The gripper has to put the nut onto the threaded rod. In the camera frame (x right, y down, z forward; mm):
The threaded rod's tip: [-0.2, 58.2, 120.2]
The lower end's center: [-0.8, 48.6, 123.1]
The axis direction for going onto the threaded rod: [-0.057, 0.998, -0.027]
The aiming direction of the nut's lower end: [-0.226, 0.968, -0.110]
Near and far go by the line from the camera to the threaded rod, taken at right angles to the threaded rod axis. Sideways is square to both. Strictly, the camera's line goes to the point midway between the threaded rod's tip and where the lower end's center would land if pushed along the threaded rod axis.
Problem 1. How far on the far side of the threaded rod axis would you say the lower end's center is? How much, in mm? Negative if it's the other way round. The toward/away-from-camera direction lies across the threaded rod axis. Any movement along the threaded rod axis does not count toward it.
2.6
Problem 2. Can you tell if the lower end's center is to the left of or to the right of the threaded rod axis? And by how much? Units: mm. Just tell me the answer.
1.1 mm left
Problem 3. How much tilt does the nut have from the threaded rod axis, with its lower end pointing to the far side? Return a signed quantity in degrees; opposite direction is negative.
-5
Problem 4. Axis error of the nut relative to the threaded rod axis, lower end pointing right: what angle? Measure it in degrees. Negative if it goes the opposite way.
-10
